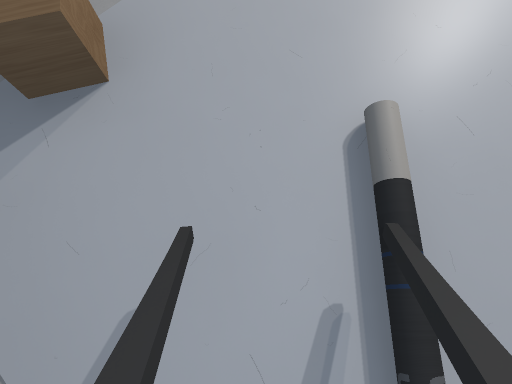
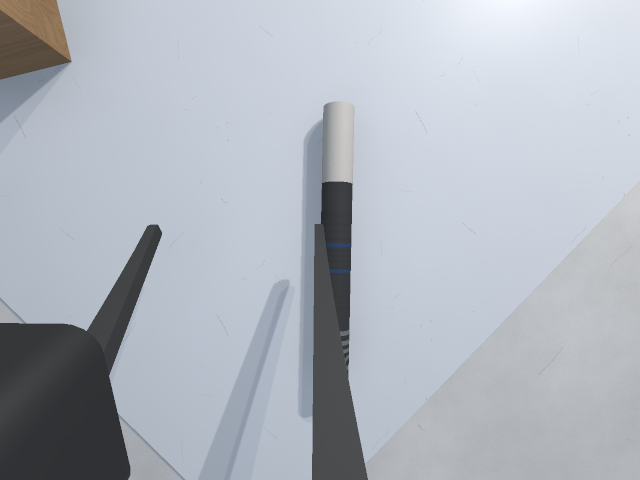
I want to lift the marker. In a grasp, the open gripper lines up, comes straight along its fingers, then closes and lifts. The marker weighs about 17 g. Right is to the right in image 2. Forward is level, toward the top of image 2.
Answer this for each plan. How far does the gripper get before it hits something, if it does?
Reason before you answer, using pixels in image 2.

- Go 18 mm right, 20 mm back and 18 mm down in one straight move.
Path of the gripper's tip: [237, 228] to [278, 266]
Height above the table: 20 mm to 2 mm
After 7 mm, a finger hits the marker at [329, 241].
Answer: About 7 mm
